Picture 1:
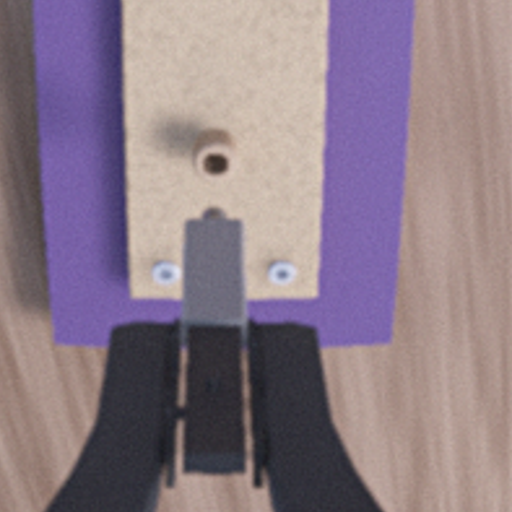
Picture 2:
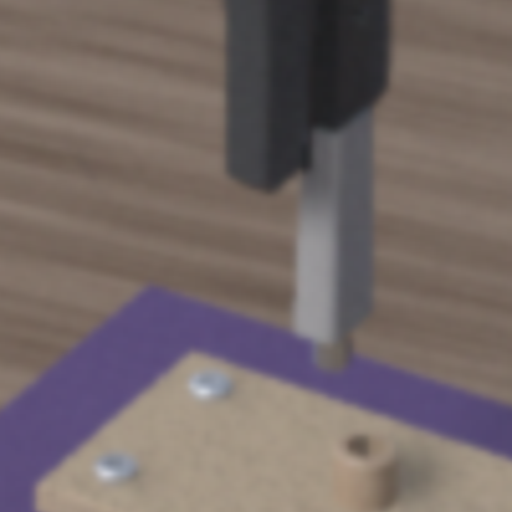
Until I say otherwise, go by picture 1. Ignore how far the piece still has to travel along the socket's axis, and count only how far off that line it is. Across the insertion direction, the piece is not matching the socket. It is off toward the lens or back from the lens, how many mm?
Back from the lens, 4.0 mm.
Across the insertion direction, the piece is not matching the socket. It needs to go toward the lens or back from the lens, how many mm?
Toward the lens, 4.0 mm.
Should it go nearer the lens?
Yes
